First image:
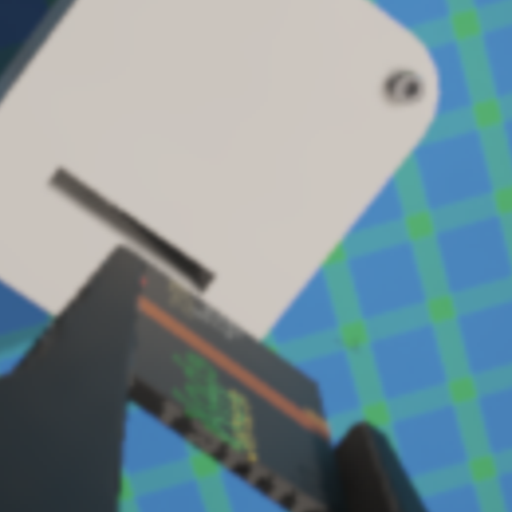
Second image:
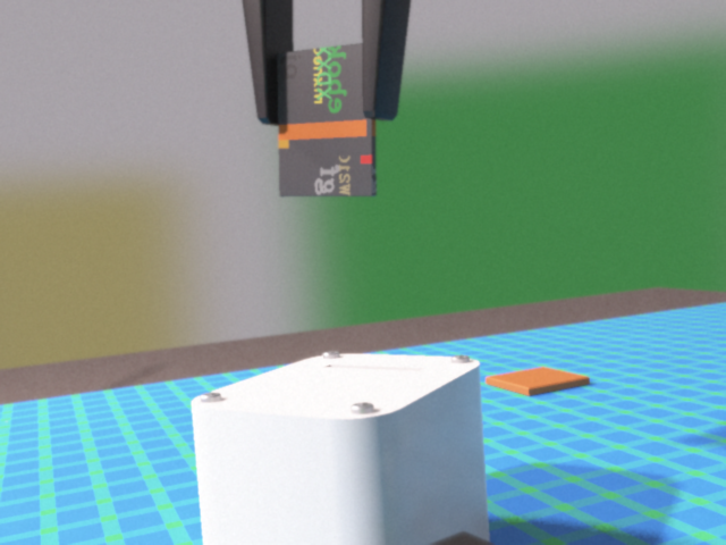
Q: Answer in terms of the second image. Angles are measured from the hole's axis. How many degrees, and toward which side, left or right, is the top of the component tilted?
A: 4 degrees, right
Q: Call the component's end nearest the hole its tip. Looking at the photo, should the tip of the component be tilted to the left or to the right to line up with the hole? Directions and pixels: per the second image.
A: To the right.
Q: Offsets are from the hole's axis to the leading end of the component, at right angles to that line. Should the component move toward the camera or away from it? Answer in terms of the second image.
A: away
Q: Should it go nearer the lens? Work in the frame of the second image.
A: No
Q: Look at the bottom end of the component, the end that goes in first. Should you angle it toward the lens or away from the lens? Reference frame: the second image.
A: toward
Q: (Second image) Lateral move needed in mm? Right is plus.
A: 8 mm
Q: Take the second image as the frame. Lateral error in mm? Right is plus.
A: -8 mm
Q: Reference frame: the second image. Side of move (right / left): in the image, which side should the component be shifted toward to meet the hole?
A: Right
